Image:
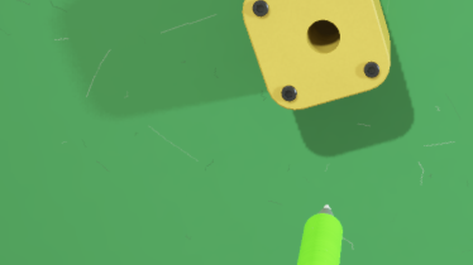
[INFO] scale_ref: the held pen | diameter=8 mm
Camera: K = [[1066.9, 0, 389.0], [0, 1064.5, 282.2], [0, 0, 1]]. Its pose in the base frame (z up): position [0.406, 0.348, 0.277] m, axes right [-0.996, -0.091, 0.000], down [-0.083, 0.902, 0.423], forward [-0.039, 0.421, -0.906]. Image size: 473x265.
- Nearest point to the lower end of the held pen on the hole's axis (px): (306, 101)
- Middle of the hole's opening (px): (323, 36)
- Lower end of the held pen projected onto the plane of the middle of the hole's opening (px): (339, 123)
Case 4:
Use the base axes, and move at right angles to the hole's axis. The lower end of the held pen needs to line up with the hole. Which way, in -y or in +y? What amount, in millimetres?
-y, 23.4 mm
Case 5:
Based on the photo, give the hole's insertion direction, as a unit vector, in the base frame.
[0.00, 0.00, -1.00]
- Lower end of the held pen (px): (326, 206)
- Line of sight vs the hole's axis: 12°
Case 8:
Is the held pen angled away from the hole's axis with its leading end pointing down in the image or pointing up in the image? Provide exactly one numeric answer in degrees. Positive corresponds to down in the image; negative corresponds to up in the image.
0
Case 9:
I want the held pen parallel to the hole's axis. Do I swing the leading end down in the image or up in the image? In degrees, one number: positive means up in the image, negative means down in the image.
0
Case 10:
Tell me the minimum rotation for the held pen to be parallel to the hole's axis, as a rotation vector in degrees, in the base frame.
[0, 0, 0]
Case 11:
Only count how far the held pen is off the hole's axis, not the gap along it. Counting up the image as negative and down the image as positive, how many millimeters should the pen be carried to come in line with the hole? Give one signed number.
-23.9 mm
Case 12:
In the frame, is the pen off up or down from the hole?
down
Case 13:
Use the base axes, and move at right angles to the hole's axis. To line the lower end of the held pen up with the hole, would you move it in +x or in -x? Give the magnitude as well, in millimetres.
+x, 5.9 mm
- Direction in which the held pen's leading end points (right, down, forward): [0.00, -0.42, 0.91]
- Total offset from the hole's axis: 24.2 mm
